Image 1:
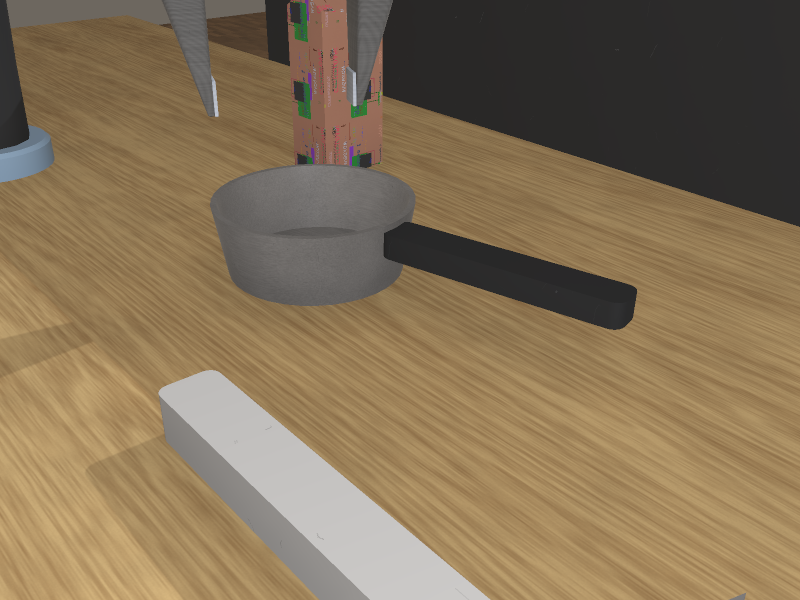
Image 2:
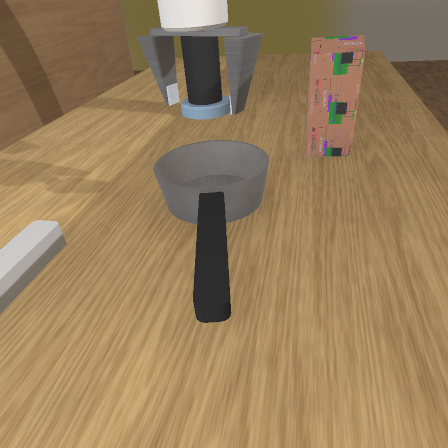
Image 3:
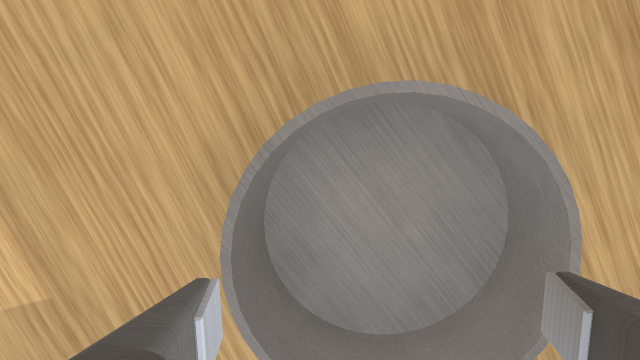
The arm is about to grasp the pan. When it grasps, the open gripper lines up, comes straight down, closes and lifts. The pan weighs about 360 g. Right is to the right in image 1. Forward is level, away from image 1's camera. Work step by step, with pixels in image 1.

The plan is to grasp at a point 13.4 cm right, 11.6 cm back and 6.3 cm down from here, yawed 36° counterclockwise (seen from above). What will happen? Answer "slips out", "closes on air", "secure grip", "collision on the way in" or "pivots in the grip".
Open fingertips: (510, 343) and (584, 282)
Their height above the table: 3.0 cm
Way in: clear.
The fingers overlap it by 0.9 cm from their tips.
Width at the pads: 2.3 cm
Once gripped, the pads press on it about 5° from head-on.
Weight: about 360 g
Center of mass: (332, 244), 14.8 cm horizontally from the middle of where it's gripped
That's more twist than the pads can resist.
Answer: pivots in the grip
